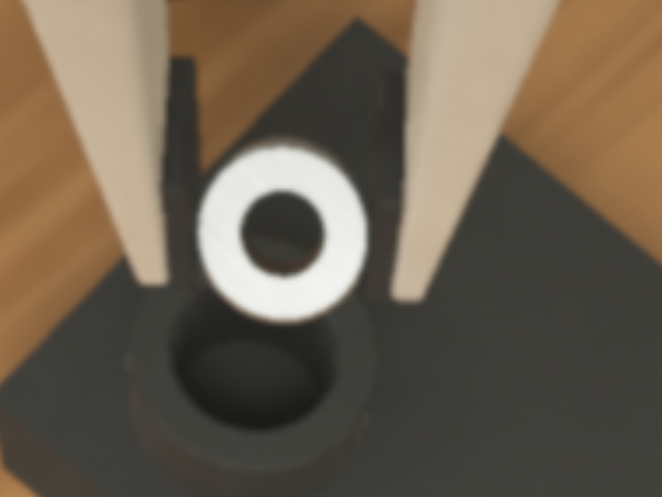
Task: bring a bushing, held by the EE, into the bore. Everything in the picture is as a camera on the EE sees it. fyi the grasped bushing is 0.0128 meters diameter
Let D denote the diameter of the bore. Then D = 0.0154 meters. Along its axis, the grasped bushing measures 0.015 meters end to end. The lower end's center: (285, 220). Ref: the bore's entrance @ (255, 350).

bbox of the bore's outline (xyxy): [172, 274, 338, 428]
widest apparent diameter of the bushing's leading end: 164 px
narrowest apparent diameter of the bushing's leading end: 158 px
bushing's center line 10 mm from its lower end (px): (283, 229)
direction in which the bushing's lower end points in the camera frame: [-0.08, -0.30, 0.95]
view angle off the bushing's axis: 4 degrees
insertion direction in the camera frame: [-0.15, 0.21, 0.97]
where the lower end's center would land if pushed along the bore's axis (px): (265, 350)
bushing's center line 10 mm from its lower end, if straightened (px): (294, 161)
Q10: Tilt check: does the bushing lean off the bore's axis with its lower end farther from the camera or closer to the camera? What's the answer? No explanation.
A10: farther
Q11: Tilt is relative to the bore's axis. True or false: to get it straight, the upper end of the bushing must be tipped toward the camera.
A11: False
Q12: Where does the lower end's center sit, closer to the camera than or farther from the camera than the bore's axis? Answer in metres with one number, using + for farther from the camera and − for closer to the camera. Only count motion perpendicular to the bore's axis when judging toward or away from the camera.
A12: +0.0002
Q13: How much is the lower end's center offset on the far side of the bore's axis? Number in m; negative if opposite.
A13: +0.0002
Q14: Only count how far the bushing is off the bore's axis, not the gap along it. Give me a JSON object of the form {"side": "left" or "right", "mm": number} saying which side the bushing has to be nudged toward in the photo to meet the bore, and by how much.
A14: {"side": "left", "mm": 0.9}
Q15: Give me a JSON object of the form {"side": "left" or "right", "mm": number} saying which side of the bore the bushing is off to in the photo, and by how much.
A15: {"side": "right", "mm": 0.9}
